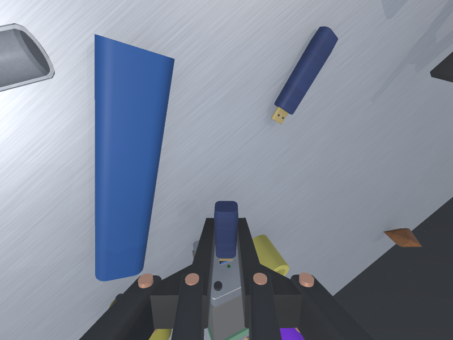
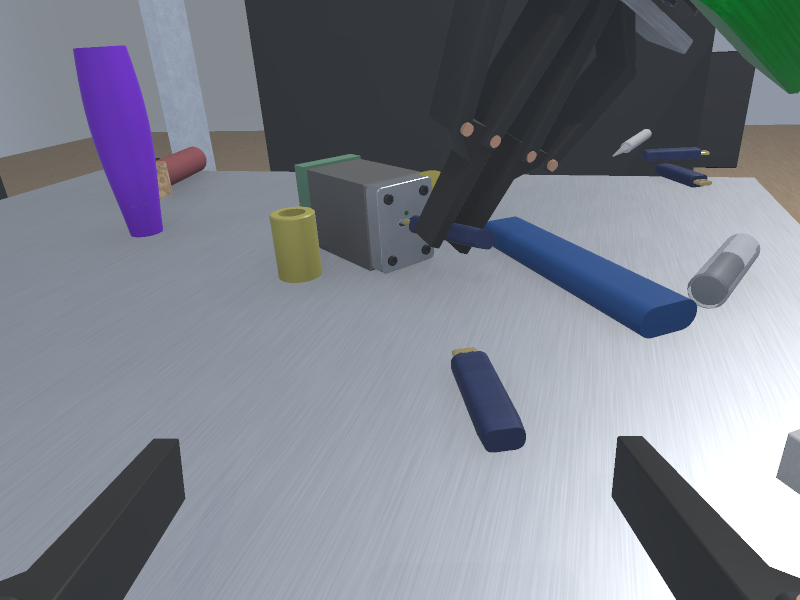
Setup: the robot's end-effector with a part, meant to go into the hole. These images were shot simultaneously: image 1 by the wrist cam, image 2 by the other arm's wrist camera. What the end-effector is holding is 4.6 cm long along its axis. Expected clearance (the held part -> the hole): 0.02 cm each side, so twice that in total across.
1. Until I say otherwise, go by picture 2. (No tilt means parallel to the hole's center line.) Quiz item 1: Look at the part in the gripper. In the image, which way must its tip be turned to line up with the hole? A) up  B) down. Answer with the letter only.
A

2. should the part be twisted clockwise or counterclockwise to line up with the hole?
counterclockwise

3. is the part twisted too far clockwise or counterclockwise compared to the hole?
clockwise
